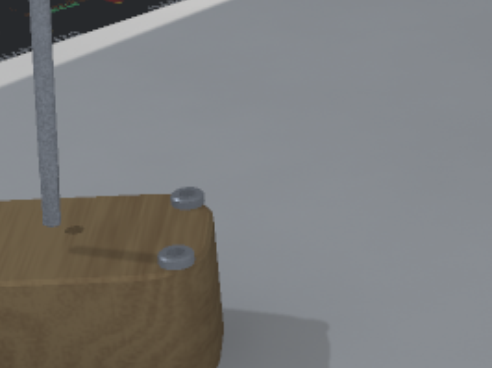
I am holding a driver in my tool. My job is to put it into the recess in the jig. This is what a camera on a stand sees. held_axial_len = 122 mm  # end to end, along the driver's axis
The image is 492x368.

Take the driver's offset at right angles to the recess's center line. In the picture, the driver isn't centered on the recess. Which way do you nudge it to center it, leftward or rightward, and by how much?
Rightward, 4.1 mm

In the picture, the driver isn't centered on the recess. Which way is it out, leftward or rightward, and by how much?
Leftward, 4.1 mm

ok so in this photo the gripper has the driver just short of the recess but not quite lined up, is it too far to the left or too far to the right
too far to the left

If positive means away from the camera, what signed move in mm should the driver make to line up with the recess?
+6.4 mm

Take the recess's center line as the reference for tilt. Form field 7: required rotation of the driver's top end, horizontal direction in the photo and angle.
Left, 5°
